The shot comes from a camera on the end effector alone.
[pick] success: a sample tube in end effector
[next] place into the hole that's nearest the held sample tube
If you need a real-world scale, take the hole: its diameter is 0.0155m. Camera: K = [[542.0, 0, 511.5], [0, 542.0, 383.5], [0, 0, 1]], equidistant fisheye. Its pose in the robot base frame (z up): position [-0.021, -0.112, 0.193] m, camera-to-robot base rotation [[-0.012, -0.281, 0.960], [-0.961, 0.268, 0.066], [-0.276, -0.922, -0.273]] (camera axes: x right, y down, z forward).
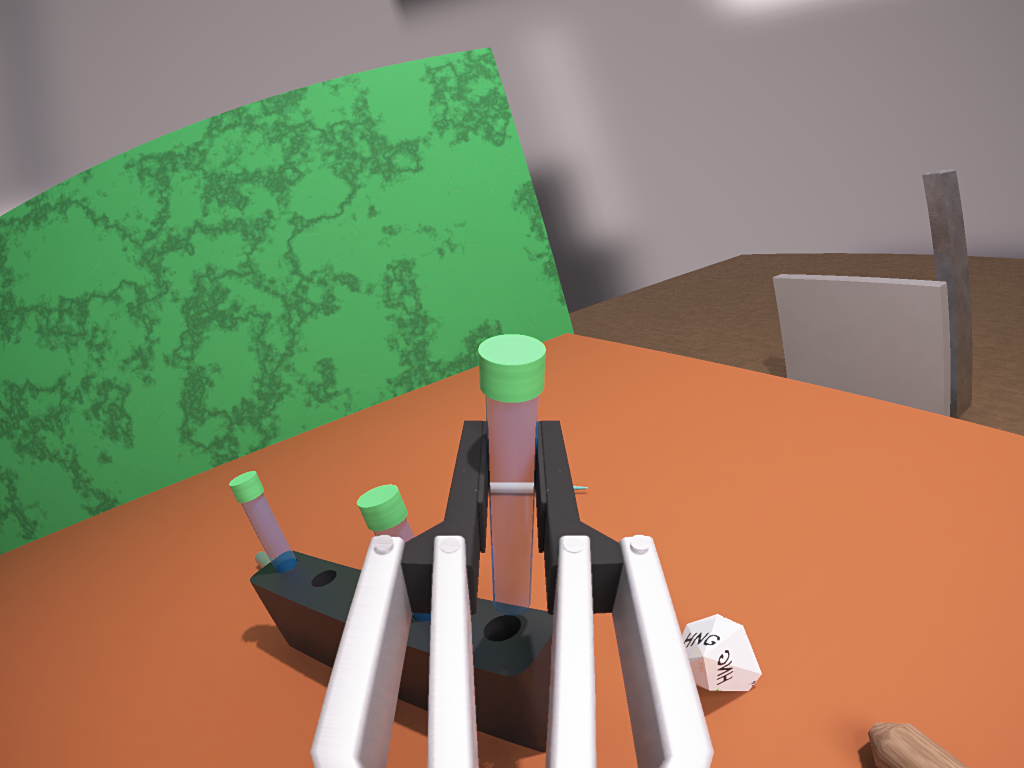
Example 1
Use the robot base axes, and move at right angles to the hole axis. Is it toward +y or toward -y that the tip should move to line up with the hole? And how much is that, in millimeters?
7.3 mm +y
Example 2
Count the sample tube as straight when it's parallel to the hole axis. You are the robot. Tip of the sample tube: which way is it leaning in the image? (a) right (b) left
b
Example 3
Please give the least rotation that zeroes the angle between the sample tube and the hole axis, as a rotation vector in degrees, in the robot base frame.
[-15, 15, 0]
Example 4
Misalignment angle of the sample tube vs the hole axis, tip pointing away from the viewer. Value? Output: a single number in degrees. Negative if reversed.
+18
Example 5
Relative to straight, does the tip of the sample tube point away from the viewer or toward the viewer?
away
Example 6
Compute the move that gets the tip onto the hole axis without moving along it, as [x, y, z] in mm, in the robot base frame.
[-0.8, 7.3, 0.0]
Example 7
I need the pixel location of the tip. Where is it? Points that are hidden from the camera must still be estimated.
[512, 601]
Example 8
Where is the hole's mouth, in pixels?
[502, 627]
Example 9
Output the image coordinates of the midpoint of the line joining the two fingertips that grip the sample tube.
[511, 446]
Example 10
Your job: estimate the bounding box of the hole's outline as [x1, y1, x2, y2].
[483, 615, 521, 641]
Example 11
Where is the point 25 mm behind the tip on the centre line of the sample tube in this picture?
[512, 560]
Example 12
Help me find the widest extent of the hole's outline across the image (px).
39
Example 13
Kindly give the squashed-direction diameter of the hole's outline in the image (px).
24
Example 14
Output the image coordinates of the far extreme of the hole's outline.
[498, 616]
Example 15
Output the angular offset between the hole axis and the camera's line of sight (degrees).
50
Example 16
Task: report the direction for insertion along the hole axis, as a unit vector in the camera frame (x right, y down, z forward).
[0.28, 0.92, 0.27]
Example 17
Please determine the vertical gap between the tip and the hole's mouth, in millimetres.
11.4
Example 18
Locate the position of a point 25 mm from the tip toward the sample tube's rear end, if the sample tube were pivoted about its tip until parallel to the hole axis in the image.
[492, 551]
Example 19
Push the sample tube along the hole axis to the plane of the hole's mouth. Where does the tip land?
[519, 622]
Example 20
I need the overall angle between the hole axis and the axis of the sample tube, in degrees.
21
